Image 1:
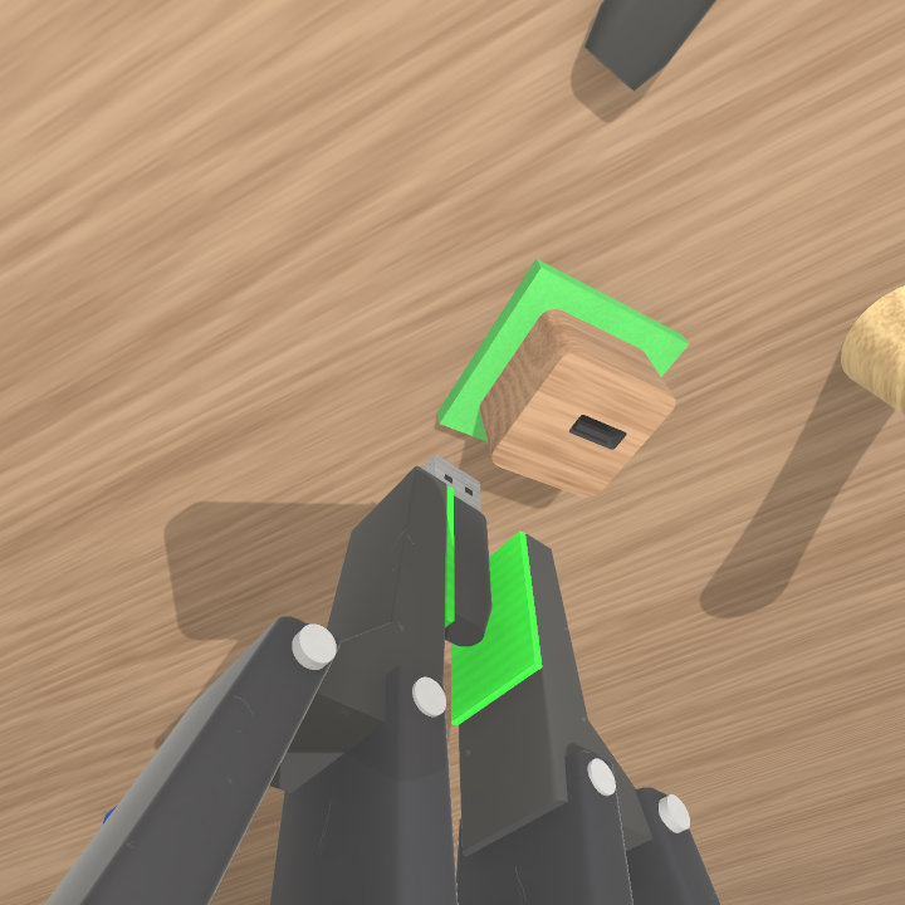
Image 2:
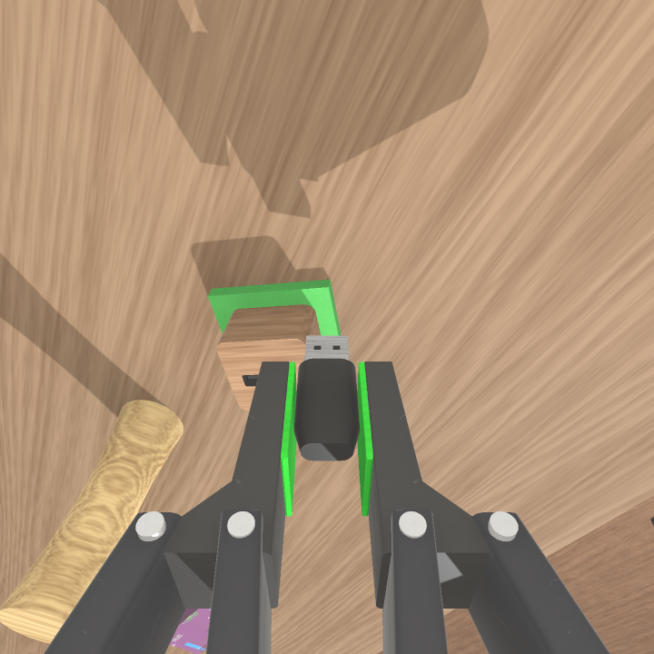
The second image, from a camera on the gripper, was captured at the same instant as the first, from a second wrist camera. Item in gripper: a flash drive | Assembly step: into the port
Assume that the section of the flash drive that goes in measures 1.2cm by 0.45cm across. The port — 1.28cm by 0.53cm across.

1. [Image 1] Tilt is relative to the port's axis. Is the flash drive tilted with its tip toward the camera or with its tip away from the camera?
It's tilted 5° with its tip away from the camera.

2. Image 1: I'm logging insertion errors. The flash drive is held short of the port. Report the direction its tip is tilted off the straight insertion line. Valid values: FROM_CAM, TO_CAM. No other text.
FROM_CAM

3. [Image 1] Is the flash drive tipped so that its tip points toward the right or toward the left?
Its tip points toward the right.

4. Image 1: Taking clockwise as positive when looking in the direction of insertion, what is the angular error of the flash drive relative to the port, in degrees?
10°

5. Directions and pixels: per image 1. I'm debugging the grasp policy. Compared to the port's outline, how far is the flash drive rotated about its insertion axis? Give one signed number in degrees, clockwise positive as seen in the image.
10°

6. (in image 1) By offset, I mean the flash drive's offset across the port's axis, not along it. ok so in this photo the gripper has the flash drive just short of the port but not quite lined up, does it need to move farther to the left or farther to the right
farther to the right
